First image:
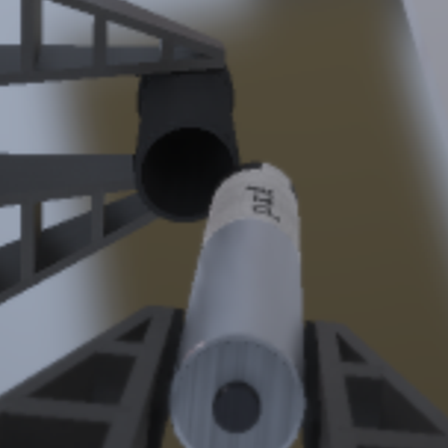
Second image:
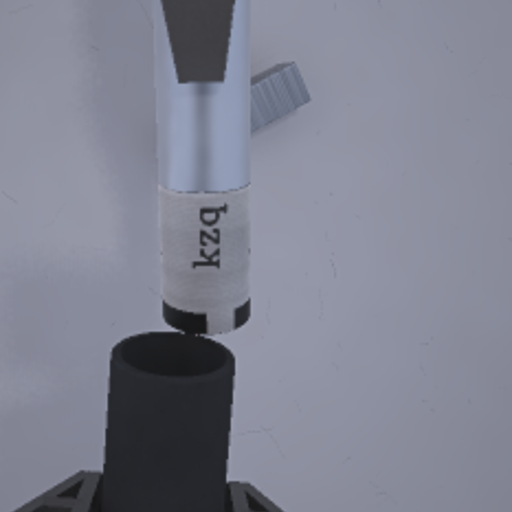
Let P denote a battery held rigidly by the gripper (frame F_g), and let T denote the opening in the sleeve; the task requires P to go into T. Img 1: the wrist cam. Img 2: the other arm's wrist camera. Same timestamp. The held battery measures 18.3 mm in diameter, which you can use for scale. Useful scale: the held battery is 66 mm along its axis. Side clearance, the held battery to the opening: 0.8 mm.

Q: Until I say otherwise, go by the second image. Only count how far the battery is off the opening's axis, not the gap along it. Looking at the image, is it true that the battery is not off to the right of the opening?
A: No
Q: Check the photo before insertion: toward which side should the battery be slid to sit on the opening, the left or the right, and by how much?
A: The left, 6 mm
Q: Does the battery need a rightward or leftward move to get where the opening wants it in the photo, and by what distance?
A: Leftward, 6 mm
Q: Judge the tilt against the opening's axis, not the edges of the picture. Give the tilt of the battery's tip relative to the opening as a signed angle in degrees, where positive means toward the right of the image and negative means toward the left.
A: +5°
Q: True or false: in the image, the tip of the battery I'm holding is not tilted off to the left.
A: True
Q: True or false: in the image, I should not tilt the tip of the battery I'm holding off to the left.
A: False
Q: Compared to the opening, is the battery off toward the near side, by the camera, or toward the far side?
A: Toward the far side, 15 mm.
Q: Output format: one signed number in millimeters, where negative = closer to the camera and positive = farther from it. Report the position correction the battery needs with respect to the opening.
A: -15
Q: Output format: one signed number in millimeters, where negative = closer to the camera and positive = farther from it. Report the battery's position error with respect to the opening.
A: 15
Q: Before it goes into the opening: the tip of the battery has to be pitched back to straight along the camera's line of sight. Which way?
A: Toward the lens
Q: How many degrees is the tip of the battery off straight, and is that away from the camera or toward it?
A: 8°, away from the camera
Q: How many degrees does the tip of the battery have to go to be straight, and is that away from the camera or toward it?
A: 8°, toward the camera
